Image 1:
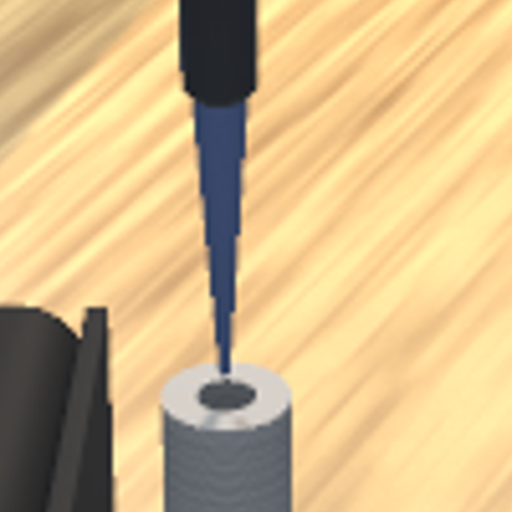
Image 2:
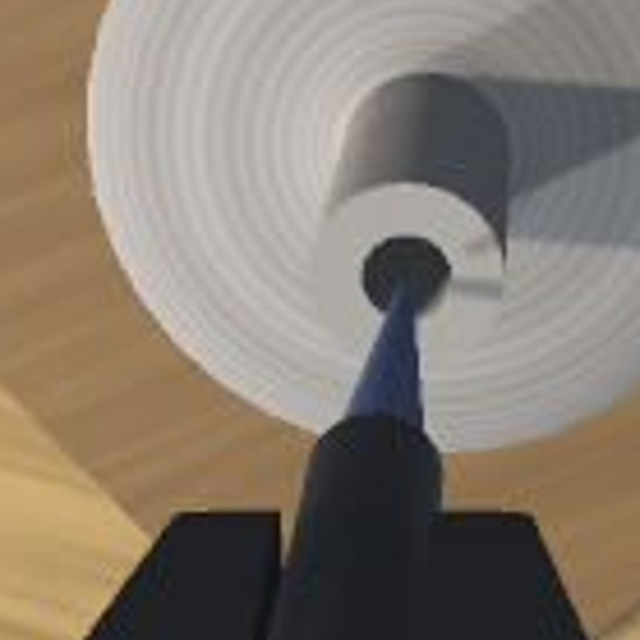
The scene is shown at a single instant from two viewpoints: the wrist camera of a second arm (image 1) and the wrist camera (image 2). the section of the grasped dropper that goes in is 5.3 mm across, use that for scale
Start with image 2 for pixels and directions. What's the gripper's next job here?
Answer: It's lined up and straight, so slide it straight in.
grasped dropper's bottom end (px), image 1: (224, 373)
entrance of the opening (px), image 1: (226, 395)
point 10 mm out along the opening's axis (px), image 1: (224, 305)
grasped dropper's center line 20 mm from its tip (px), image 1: (221, 188)
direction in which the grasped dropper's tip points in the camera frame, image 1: [-0.01, 0.83, 0.56]
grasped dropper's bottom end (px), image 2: (404, 291)
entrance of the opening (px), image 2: (406, 277)
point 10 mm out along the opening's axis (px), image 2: (398, 328)
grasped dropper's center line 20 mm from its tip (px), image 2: (387, 403)
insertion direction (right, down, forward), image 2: [0.00, -0.31, 0.95]
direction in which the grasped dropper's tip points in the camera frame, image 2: [0.00, -0.31, 0.95]
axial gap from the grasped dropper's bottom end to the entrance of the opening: 2.5 mm
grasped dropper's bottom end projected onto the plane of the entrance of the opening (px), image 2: (406, 279)
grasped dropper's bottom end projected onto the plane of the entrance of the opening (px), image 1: (225, 395)
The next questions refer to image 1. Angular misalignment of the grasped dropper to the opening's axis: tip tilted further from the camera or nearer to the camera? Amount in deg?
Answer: 0°
